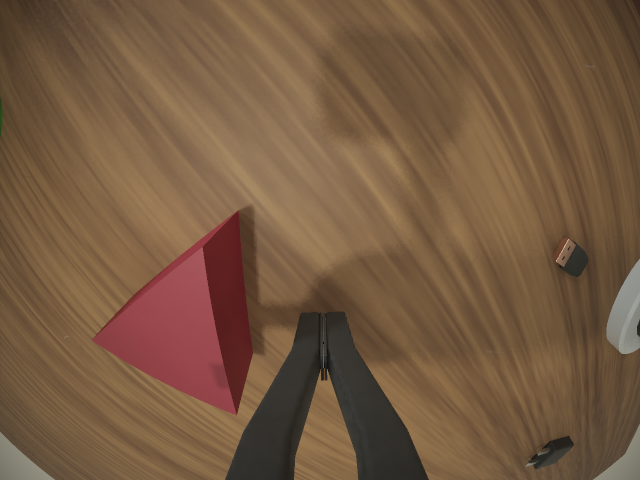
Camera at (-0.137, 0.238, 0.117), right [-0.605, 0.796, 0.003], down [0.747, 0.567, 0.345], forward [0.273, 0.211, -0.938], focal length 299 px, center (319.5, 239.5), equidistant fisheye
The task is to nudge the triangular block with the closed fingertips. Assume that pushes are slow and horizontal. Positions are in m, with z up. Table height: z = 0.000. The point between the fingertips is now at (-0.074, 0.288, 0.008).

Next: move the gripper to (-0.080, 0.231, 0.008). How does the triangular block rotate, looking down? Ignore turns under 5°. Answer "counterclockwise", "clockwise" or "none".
counterclockwise

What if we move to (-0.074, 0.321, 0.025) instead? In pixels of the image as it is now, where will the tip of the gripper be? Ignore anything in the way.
(383, 381)

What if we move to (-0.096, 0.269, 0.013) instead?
(319, 271)
